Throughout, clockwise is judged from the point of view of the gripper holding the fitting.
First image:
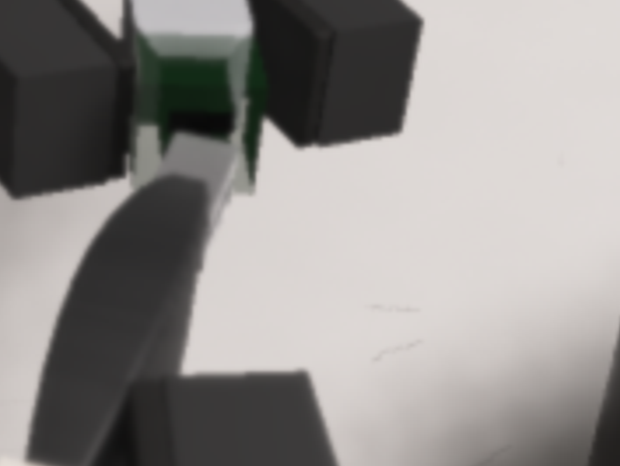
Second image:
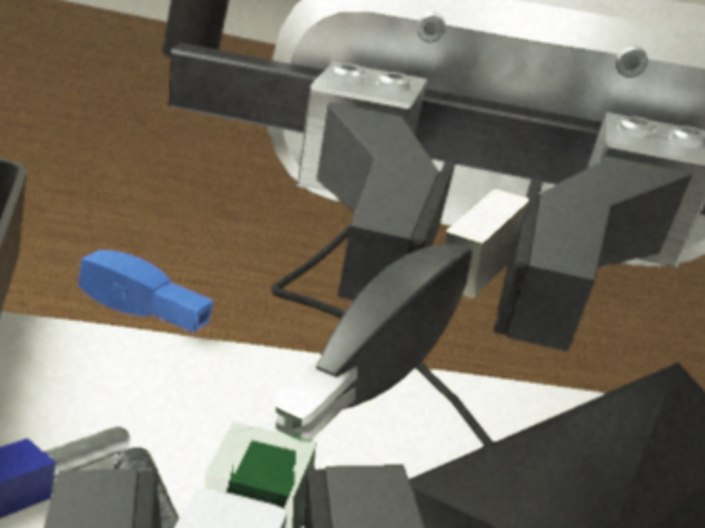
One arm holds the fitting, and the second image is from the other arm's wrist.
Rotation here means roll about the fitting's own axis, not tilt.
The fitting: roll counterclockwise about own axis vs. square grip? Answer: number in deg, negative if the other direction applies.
-6
